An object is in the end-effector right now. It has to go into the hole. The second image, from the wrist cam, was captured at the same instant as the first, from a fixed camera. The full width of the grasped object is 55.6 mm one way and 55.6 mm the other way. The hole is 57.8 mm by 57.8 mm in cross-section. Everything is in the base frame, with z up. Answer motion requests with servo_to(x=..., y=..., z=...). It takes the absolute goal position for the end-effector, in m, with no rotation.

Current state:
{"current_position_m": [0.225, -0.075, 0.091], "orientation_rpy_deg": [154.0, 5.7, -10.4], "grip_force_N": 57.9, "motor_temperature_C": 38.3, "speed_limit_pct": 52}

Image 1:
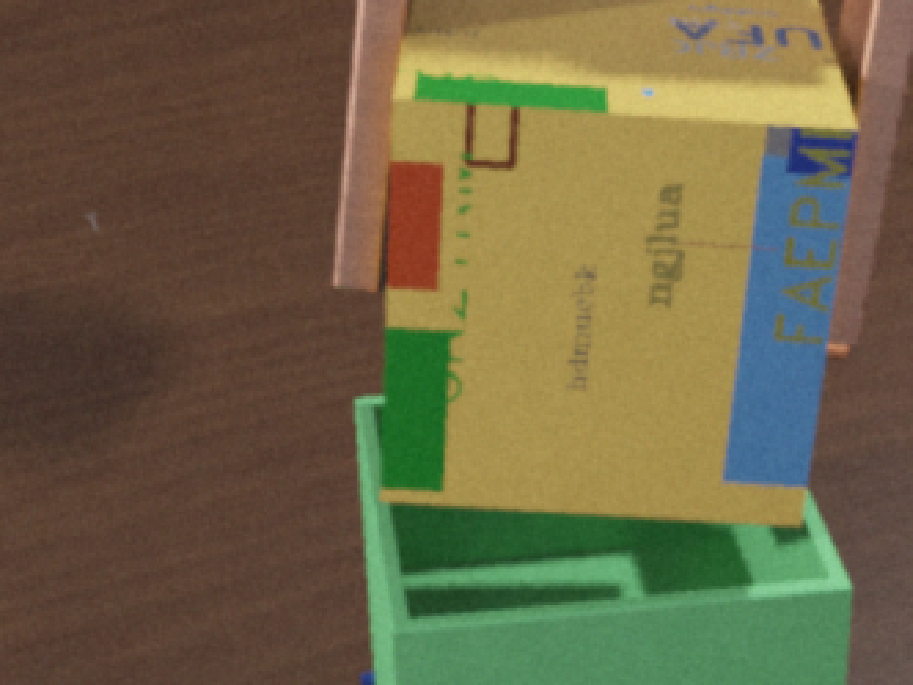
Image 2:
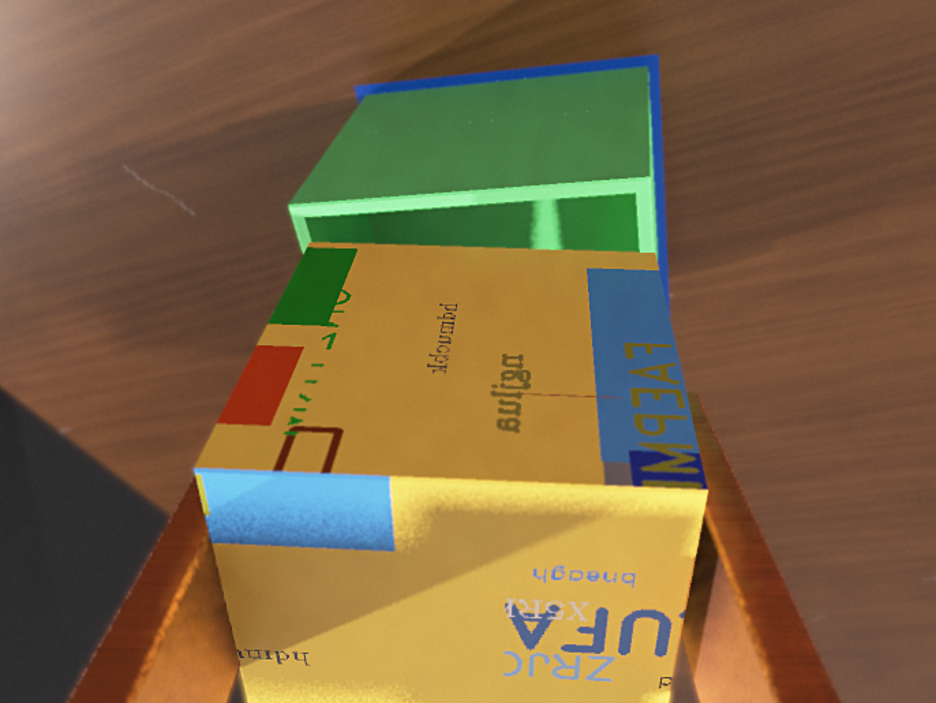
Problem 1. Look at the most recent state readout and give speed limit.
52%
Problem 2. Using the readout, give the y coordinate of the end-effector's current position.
-0.075 m
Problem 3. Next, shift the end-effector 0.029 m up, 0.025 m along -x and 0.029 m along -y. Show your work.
Now at [0.225, -0.075, 0.091]
Move by [-0.025, -0.029, 0.029]
x: 0.225 - 0.025 = 0.200
y: -0.075 - 0.029 = -0.104
z: 0.091 + 0.029 = 0.120
Answer: servo_to(x=0.200, y=-0.104, z=0.120)
